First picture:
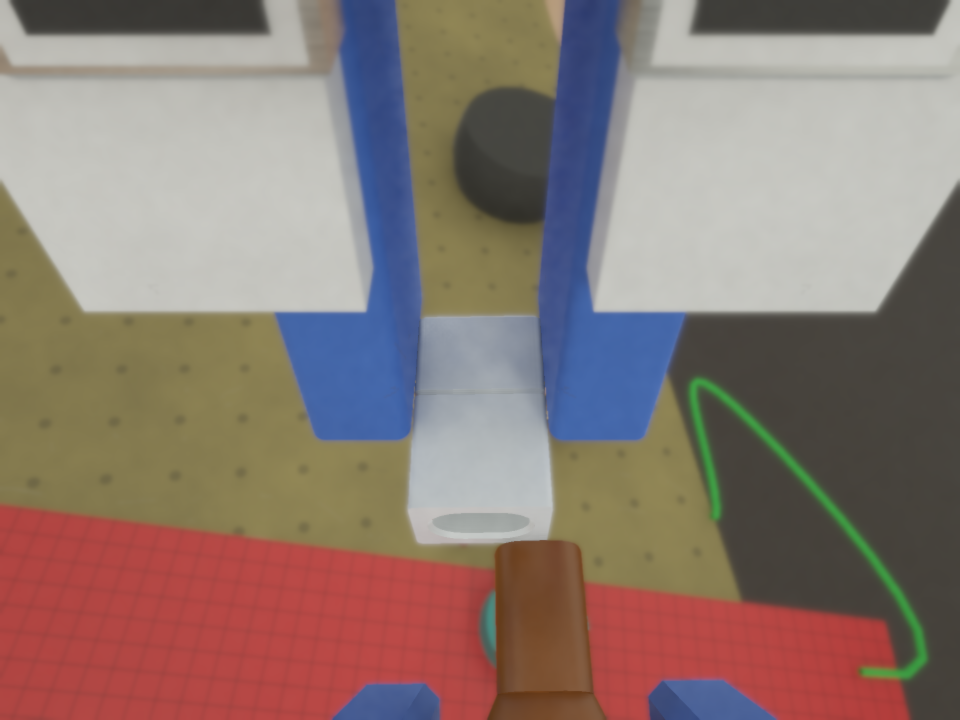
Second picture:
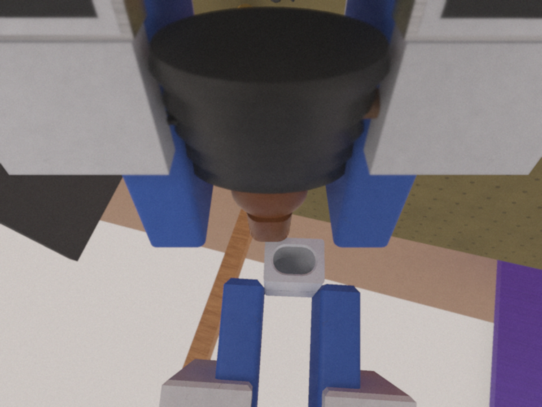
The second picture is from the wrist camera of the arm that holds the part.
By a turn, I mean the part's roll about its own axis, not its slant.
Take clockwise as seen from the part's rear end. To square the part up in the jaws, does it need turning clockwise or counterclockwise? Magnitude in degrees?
0.0°
